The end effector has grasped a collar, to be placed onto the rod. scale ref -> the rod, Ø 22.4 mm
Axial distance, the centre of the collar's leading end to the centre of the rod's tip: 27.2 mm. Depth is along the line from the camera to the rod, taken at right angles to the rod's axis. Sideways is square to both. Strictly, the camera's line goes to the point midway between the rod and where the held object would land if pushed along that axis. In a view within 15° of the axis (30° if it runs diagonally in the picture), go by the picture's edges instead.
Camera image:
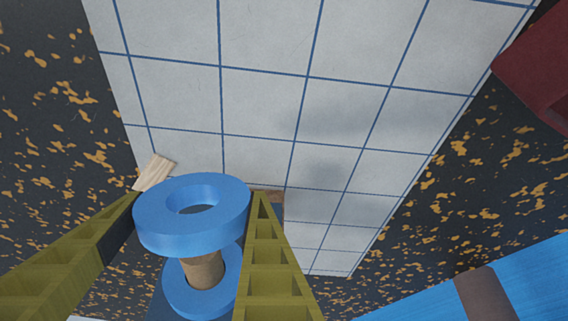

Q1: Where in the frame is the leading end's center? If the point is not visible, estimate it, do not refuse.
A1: [197, 218]
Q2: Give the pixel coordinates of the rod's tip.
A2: [198, 245]
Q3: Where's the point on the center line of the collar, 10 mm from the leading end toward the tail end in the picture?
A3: [194, 200]
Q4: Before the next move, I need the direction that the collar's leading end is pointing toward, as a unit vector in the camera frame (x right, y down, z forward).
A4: [0.00, 0.90, 0.44]
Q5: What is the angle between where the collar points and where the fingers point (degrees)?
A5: 90.0
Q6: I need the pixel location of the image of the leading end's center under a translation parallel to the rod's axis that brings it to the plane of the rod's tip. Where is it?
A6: [205, 247]
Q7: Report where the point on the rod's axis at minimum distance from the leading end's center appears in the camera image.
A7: [189, 217]
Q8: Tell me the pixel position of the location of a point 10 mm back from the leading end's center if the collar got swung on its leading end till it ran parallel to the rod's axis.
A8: [194, 206]
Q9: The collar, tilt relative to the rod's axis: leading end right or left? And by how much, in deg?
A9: 4.8 deg left
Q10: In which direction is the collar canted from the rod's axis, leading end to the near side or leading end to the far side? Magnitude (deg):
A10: 19.1 deg to the near side
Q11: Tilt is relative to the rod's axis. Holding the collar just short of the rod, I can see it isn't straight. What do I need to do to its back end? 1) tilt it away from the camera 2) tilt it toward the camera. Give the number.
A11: 2
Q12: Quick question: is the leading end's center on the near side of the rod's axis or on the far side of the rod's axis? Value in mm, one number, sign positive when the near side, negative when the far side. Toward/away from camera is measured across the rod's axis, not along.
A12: 2.3
